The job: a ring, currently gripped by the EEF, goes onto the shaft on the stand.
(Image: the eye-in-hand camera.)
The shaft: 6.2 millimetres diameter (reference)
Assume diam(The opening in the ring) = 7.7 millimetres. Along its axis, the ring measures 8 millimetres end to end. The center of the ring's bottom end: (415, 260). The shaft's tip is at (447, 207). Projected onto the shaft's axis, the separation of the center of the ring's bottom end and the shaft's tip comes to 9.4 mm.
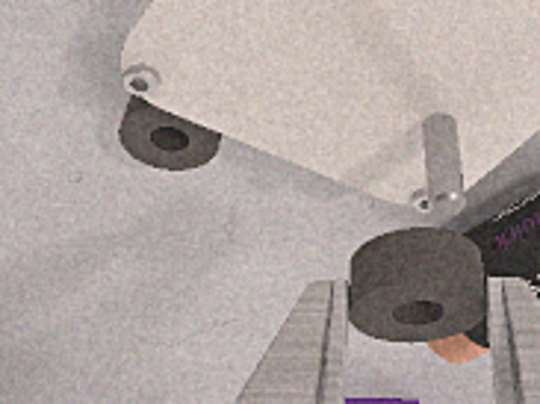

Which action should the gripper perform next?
Swing the ring's tail end 4° toward the viewer, pivoting on its leading end. Shift the ring 6 mm to the right. Then push it straight on.
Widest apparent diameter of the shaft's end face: 31 px
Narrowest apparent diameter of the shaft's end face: 18 px
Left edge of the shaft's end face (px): (432, 209)
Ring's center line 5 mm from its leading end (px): (417, 292)
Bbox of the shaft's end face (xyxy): [432, 198, 462, 217]
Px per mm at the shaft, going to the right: 6.2
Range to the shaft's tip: 12.7 cm
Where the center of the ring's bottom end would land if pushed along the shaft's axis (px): (412, 208)
